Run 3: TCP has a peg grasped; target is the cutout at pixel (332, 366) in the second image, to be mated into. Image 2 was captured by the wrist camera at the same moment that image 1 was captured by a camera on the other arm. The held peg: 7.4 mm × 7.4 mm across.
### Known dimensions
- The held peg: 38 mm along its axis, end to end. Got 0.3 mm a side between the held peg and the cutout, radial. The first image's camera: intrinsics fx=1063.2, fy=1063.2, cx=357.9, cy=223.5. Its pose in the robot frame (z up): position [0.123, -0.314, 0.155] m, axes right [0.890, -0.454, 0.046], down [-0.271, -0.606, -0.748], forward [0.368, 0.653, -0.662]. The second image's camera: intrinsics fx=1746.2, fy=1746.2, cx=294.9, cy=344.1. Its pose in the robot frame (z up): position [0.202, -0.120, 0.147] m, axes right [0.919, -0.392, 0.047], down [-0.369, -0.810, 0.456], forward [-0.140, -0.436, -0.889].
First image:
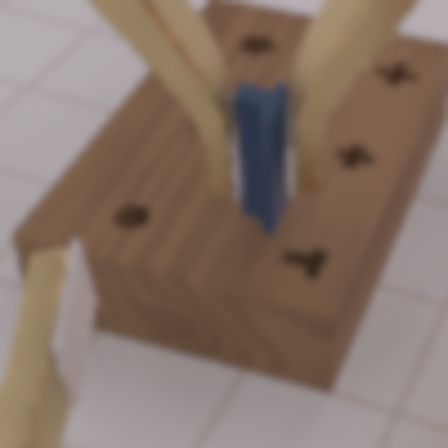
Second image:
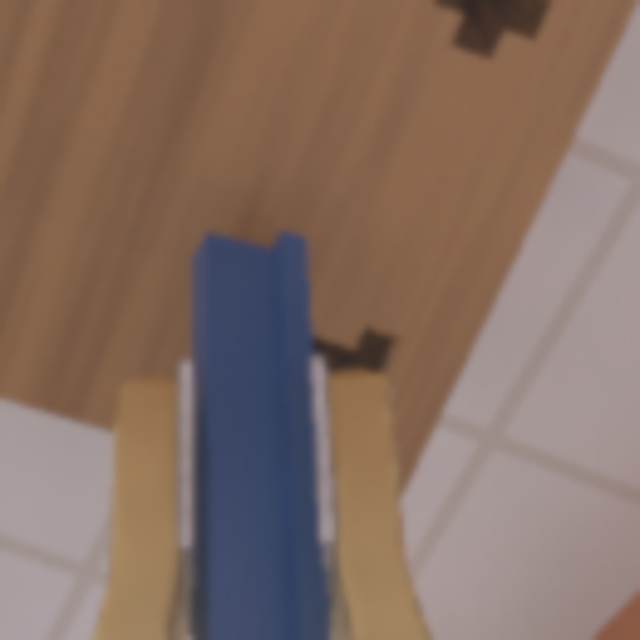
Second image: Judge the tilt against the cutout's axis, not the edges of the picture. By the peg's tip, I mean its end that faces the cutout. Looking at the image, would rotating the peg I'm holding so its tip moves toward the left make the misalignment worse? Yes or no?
No
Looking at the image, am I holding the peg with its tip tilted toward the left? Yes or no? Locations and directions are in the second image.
No
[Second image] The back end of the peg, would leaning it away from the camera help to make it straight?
No
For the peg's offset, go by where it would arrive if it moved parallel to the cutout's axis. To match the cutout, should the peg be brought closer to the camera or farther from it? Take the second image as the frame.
Farther
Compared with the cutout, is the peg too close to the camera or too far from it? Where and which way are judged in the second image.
Too close
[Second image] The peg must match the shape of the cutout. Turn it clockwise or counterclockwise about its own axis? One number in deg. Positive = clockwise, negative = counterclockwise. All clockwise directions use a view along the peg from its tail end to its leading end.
-1
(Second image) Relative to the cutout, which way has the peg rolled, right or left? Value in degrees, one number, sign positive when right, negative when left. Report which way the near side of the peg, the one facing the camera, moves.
+1
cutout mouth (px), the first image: (302, 258)
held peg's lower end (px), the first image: (262, 213)
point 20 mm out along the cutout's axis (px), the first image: (303, 173)
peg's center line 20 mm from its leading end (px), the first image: (260, 157)
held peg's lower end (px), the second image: (243, 257)
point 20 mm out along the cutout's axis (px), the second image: (351, 496)
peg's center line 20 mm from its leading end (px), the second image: (249, 455)
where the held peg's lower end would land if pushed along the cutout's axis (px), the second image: (243, 247)
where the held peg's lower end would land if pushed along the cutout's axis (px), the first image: (262, 220)
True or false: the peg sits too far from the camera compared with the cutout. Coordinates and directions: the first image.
True
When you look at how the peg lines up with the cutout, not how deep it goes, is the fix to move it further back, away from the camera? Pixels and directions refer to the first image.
No
